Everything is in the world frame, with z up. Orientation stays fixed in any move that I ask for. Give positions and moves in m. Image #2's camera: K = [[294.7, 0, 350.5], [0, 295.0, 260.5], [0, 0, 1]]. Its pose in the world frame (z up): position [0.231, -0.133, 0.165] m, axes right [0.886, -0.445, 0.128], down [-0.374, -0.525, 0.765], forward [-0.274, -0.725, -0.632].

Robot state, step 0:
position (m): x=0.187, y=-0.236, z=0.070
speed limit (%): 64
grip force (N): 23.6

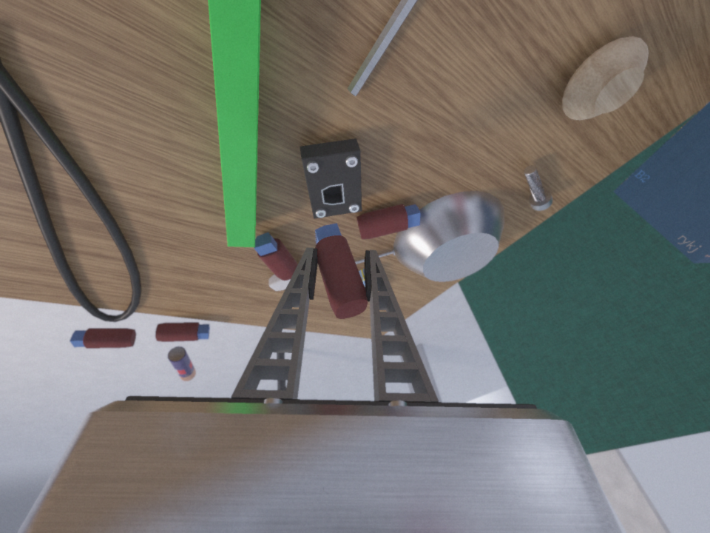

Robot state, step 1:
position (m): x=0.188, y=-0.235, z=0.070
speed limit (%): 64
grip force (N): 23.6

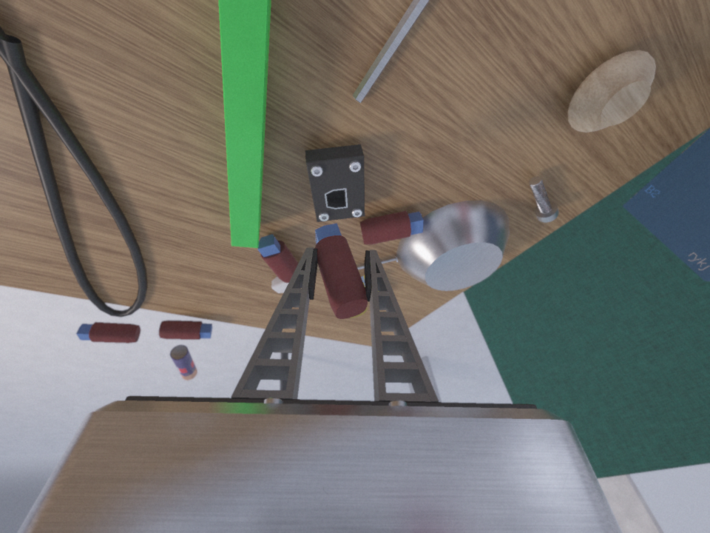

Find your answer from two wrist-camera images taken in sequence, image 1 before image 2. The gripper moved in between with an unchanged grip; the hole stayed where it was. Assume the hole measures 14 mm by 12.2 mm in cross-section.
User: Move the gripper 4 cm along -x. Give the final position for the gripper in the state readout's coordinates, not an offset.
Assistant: x=0.148, y=-0.235, z=0.070
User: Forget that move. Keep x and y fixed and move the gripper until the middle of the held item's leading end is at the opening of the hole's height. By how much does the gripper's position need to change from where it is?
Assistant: x=0.000, y=0.000, z=-0.040
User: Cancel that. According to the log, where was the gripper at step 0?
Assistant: x=0.187, y=-0.236, z=0.070
